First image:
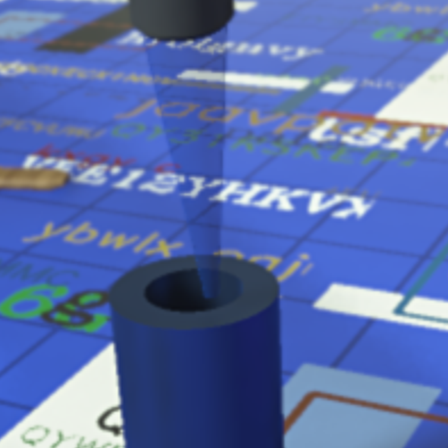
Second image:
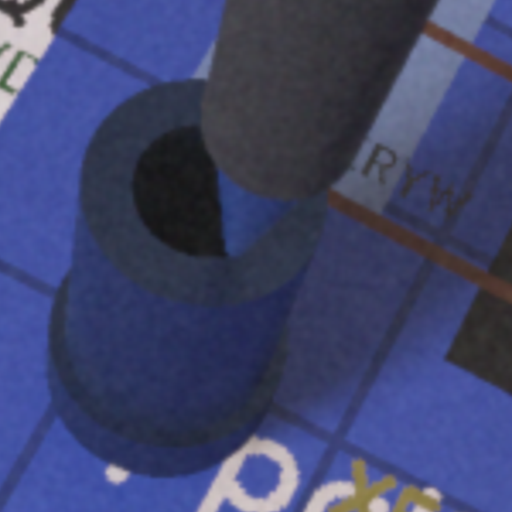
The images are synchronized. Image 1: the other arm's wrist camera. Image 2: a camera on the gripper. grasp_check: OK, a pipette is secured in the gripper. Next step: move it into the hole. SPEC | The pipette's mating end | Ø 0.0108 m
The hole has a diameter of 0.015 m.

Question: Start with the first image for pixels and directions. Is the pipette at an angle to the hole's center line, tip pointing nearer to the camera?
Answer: No
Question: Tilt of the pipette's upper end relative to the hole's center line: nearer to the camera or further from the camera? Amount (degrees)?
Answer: 9° nearer
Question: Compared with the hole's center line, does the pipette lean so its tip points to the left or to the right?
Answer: Right
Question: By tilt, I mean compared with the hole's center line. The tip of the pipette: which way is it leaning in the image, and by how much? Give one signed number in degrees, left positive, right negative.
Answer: -2°
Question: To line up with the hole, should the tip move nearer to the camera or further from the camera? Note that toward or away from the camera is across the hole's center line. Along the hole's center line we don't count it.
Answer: Further
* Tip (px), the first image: (211, 293)
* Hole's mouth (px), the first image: (193, 289)
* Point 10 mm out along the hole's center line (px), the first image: (189, 227)
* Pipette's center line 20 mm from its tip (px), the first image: (199, 172)
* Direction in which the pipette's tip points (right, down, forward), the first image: [0.09, 0.78, 0.62]
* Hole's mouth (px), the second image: (205, 190)
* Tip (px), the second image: (235, 246)
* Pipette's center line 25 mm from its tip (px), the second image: (260, 179)
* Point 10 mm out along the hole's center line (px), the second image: (215, 147)
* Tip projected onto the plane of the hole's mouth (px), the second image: (232, 256)
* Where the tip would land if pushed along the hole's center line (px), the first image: (212, 310)
